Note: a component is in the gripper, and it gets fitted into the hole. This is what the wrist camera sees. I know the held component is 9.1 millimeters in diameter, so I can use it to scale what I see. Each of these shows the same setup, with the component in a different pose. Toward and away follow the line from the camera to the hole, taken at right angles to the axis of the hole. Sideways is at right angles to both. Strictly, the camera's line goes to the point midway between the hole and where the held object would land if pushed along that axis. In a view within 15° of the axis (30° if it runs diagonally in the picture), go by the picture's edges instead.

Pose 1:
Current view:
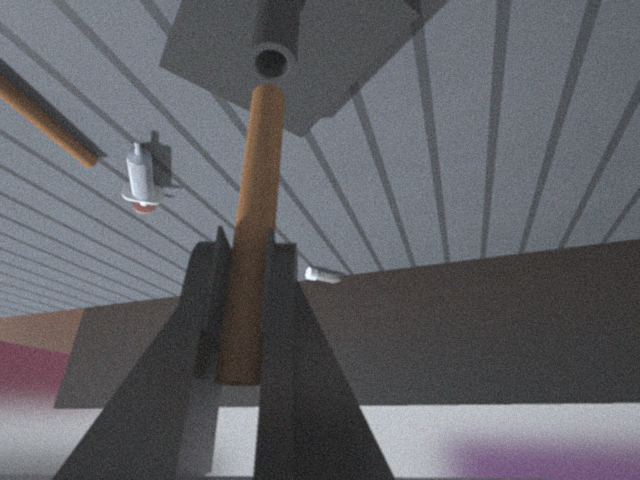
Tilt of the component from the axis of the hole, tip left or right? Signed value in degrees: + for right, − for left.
0.0
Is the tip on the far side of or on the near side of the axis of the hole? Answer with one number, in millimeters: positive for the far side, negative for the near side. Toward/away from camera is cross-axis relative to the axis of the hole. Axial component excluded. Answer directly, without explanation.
0.0
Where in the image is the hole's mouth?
(272, 65)
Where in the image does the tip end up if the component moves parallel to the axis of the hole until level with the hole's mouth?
(272, 65)
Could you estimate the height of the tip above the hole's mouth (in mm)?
13.5 mm

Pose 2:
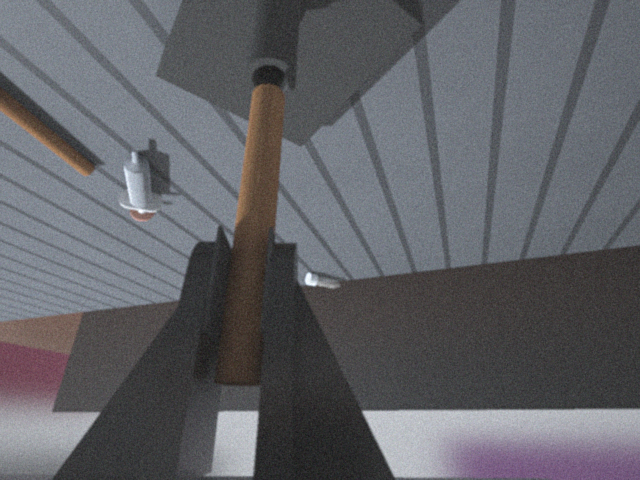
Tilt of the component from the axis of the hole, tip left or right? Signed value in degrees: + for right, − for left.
0.0
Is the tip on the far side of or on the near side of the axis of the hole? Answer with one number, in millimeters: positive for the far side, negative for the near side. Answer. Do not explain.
0.0
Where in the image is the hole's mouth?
(270, 80)
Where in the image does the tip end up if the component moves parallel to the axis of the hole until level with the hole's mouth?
(270, 80)
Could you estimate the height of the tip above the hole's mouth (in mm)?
6.9 mm

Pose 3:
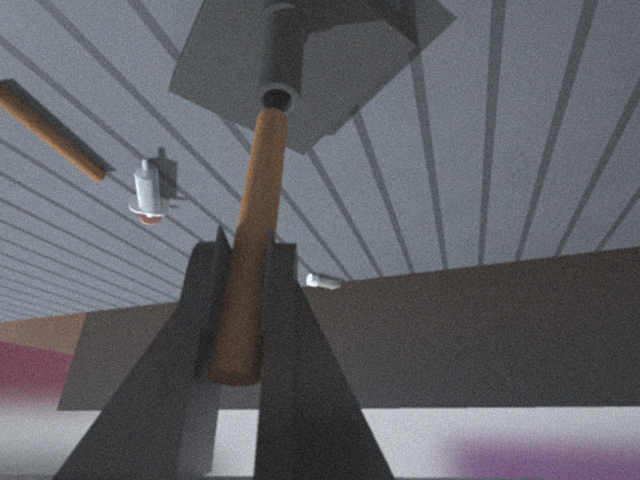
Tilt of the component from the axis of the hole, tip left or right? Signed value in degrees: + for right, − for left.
1.9
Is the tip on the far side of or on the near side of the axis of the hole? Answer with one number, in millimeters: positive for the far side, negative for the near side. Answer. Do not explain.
-2.4
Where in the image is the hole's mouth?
(278, 102)
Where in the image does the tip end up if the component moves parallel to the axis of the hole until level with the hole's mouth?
(275, 95)
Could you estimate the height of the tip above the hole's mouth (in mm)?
10.9 mm

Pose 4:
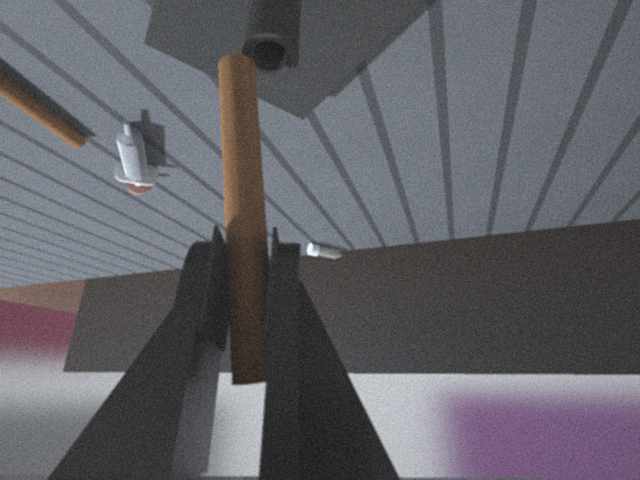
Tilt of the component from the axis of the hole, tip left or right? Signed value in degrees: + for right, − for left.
-8.1
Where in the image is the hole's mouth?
(270, 58)
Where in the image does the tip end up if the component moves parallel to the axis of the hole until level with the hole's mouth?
(238, 55)
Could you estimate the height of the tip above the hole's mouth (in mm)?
3.9 mm

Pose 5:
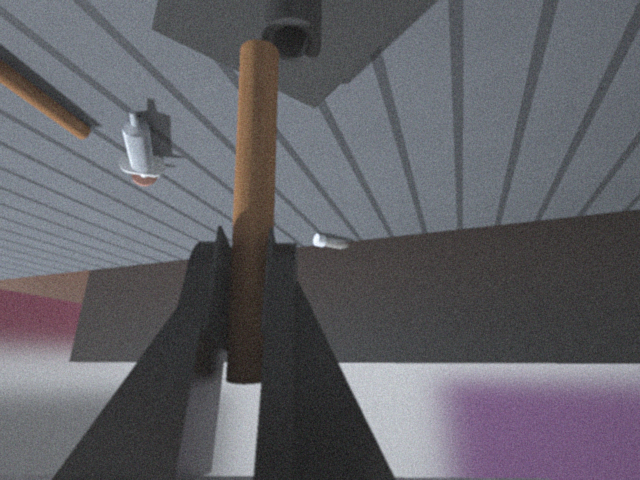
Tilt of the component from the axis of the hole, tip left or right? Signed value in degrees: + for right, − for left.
-1.8
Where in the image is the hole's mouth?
(291, 44)
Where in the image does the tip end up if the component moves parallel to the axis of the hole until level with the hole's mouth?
(260, 42)
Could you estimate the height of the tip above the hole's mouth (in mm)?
3.3 mm

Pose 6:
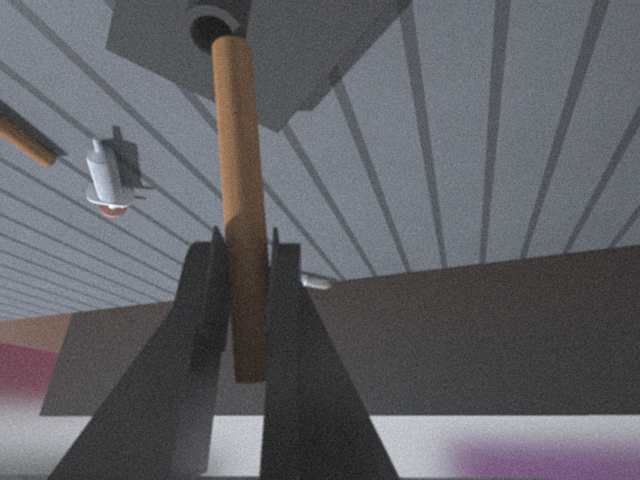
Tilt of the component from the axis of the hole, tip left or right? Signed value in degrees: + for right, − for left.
-13.7
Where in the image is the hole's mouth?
(213, 37)
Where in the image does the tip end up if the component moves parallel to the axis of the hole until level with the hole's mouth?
(233, 42)
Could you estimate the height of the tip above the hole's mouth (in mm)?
2.4 mm
